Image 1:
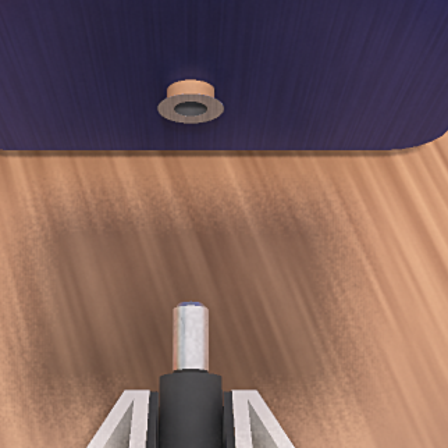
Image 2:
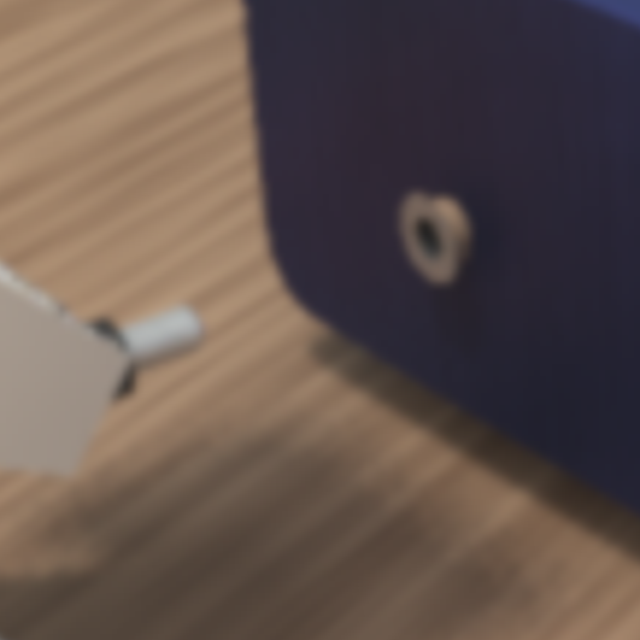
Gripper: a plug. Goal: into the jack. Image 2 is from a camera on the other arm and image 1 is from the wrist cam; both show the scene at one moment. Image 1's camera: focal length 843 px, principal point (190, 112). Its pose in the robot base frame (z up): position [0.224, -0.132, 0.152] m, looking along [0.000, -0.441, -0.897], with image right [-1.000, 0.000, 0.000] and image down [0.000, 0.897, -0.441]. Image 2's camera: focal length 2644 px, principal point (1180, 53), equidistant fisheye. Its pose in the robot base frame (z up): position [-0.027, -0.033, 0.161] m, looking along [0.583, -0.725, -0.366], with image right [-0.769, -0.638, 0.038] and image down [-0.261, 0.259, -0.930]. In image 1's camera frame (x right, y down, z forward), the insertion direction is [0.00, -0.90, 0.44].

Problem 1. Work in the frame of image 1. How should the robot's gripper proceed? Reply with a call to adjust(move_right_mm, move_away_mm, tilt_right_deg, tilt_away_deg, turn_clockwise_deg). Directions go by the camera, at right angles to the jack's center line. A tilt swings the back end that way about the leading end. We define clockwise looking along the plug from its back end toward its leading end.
adjust(0.0, 0.0, 0, 0, 0)
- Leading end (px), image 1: (190, 304)
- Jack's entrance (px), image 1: (190, 108)
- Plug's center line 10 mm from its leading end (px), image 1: (190, 370)
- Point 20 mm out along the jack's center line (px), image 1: (190, 218)
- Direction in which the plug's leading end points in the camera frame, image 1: [0.00, -0.90, 0.44]
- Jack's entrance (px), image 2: (428, 238)
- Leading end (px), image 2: (195, 326)
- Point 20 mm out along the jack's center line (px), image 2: (295, 288)
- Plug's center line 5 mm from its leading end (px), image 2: (159, 340)
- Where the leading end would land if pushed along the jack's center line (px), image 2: (428, 238)
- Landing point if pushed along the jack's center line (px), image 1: (190, 108)
